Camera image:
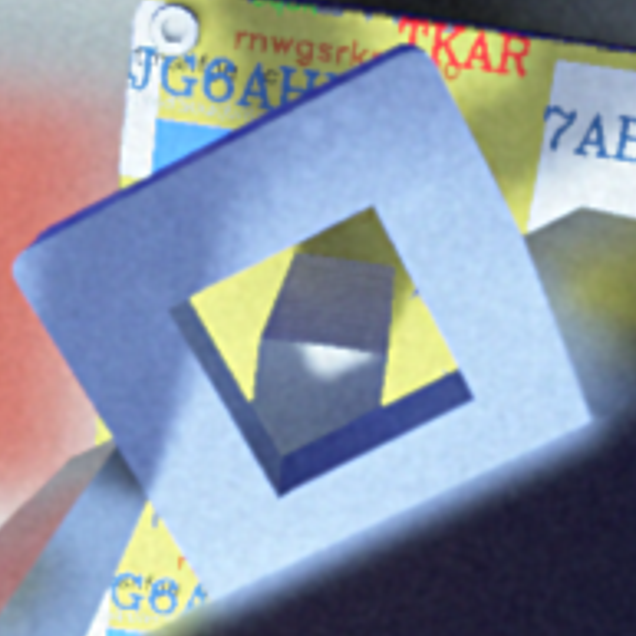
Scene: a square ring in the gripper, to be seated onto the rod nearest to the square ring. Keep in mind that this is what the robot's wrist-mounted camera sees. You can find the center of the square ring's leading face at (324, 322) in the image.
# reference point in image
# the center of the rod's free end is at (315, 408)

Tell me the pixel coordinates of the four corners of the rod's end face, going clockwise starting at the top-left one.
(258, 337), (389, 356), (371, 478), (243, 460)

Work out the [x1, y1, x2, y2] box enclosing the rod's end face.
[243, 337, 389, 478]

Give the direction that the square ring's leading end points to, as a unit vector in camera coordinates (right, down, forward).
[-0.06, -0.26, 0.96]

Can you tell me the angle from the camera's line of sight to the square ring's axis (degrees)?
16

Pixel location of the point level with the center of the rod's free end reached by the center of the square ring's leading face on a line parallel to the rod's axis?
(326, 312)

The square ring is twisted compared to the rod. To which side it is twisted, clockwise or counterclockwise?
Counterclockwise

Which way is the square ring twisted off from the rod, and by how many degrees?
Counterclockwise, 35°

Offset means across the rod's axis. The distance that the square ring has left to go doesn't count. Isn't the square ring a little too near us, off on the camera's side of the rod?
Yes
